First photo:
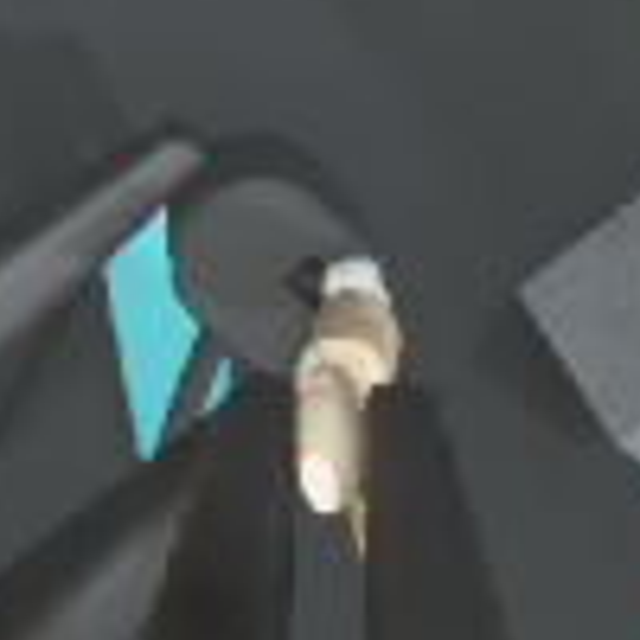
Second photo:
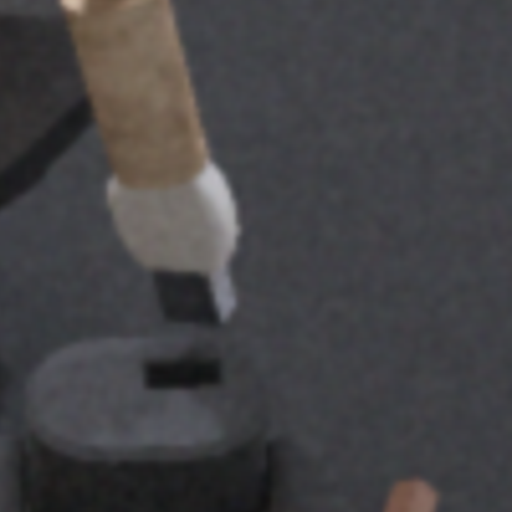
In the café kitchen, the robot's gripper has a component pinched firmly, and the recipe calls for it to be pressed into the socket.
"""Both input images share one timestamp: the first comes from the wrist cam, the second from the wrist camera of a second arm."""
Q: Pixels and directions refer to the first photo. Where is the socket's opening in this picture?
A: (320, 291)
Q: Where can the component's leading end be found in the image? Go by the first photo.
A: (367, 291)
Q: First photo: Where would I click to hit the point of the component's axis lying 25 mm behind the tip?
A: (351, 356)
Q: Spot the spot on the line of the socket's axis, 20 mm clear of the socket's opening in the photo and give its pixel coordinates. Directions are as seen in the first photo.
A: (336, 376)
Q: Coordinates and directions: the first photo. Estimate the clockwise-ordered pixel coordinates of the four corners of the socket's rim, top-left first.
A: (281, 283), (311, 255), (359, 300), (329, 327)
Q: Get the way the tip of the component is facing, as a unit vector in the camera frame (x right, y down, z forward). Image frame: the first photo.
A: [0.08, -0.15, 0.99]
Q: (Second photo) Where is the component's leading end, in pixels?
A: (200, 313)
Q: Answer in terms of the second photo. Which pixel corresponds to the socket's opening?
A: (182, 371)
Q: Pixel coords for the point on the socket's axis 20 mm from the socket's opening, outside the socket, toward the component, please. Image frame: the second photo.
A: (185, 198)
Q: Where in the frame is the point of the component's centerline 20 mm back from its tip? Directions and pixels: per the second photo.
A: (154, 142)
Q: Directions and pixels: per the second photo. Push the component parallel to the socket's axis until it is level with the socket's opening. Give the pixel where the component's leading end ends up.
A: (200, 343)
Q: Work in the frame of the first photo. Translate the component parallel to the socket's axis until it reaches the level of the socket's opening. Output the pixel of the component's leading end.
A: (364, 276)
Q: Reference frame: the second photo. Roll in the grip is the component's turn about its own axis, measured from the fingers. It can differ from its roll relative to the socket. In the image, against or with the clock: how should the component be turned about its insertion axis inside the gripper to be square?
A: with the clock
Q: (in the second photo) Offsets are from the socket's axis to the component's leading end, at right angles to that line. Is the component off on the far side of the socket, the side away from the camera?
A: Yes
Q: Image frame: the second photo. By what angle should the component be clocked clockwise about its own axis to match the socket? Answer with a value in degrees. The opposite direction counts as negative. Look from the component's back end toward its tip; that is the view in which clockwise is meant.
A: -28
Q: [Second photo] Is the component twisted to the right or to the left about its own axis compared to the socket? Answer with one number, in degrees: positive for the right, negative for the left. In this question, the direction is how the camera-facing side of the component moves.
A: -28
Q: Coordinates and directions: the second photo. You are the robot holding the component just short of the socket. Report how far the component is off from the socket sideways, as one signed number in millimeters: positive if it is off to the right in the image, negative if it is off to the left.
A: +1.6 mm
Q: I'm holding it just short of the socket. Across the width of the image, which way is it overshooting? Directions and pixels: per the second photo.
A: To the right.
